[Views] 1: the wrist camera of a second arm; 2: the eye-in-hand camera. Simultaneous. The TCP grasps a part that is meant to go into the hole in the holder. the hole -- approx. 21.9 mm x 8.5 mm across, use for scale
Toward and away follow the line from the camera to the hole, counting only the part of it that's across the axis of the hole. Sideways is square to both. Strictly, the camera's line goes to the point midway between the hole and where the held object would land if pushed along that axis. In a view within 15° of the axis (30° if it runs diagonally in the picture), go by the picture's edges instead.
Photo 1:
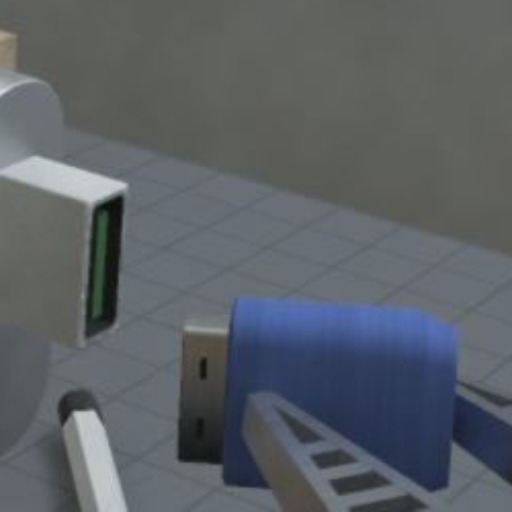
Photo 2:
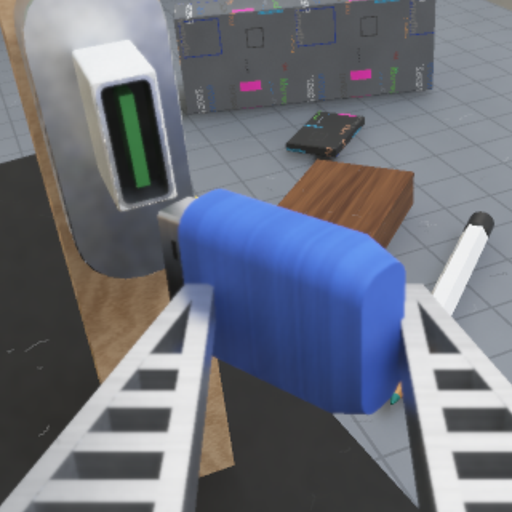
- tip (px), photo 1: (182,387)
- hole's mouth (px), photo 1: (104,266)
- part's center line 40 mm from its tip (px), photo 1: (444,407)
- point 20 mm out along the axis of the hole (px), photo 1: (212,303)
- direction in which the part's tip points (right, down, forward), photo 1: [-1.00, -0.06, 0.06]
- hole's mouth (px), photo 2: (136,144)
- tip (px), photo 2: (181,259)
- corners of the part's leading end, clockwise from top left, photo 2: (155,211), (191,194), (204,303), (172,322)
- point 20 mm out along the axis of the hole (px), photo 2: (166,192)
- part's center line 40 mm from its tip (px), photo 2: (376,338)
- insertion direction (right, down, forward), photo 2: [-0.38, -0.52, 0.77]
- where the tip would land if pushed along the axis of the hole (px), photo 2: (159,220)
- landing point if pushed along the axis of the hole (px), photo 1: (102,358)

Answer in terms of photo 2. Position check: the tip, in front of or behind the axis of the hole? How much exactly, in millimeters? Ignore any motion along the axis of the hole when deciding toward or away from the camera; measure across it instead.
behind, 15 mm

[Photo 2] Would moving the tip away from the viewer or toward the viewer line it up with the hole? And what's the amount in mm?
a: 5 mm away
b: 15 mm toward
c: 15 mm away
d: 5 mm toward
b

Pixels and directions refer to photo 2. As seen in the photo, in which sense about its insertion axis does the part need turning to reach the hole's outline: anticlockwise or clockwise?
anticlockwise

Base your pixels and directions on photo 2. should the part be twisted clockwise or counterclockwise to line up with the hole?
counterclockwise

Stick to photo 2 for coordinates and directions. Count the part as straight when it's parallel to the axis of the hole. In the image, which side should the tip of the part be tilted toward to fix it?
Right

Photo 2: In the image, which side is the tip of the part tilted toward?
Left

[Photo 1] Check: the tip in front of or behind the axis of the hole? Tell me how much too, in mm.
behind, 9 mm
